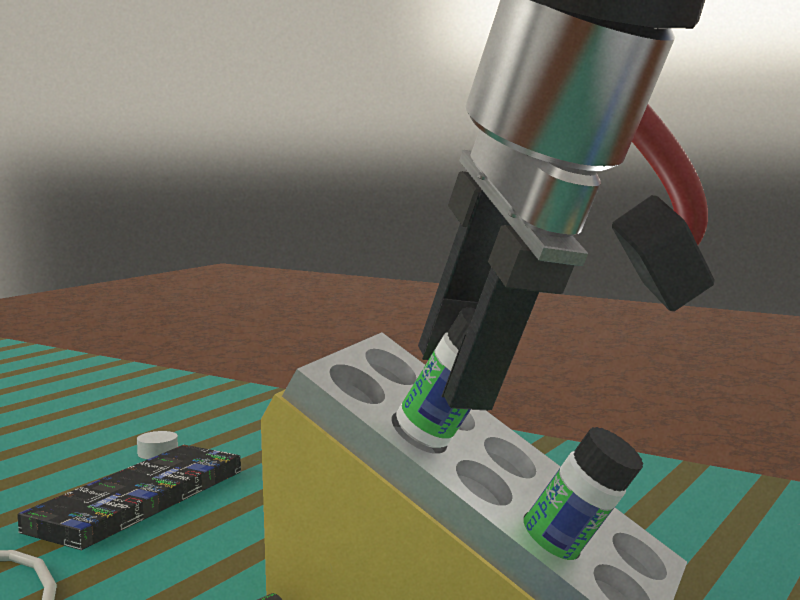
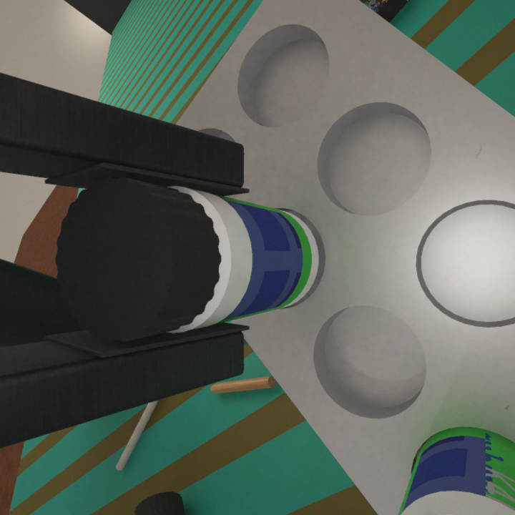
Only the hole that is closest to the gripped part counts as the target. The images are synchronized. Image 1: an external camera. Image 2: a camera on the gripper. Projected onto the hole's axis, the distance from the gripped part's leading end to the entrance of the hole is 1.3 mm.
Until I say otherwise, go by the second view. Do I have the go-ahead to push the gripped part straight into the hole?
Yes. It's lined up and straight, so guide it straight in.
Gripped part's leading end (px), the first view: x=421, y=430
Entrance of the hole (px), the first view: x=419, y=431
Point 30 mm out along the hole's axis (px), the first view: x=452, y=380
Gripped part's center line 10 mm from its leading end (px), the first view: x=431, y=412
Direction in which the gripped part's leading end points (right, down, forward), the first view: [-0.47, 0.81, 0.35]
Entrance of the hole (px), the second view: x=277, y=258
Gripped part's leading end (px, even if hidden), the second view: x=275, y=259
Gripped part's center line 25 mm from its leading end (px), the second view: x=226, y=259
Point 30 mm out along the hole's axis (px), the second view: x=217, y=258
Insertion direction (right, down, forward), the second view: [0.48, 0.00, 0.88]
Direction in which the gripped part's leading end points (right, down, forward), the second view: [0.48, 0.00, 0.88]
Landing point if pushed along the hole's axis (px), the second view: x=277, y=259
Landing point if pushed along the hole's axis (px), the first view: x=419, y=432
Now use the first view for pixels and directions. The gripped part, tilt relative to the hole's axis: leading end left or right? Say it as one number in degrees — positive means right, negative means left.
0
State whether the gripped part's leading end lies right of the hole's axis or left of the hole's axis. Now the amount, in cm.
0.0 cm
